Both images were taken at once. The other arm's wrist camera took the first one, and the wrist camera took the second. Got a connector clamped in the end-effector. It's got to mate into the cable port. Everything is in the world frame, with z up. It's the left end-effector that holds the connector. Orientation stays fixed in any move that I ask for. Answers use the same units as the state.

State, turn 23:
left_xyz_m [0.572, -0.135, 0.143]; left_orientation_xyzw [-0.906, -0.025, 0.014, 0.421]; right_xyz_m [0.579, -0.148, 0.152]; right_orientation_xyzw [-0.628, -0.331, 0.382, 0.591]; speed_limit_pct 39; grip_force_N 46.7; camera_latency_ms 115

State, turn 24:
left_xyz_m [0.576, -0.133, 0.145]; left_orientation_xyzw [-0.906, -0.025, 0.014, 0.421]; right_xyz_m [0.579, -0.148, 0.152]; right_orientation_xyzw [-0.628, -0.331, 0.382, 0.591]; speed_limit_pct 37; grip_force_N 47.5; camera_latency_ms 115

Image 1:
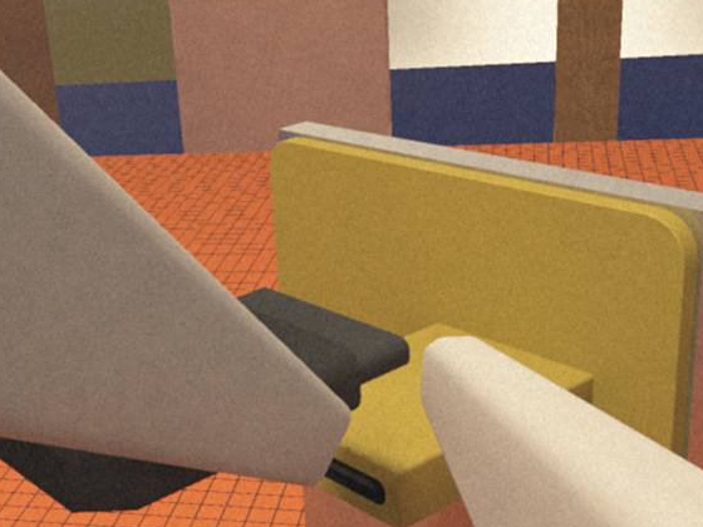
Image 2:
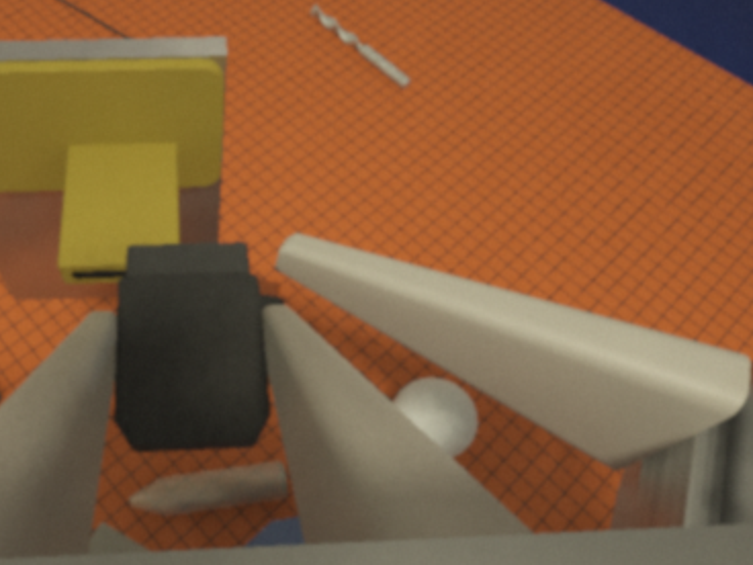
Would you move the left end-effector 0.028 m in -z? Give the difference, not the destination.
[0.000, 0.000, -0.028]

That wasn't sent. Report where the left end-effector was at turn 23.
[0.572, -0.135, 0.143]
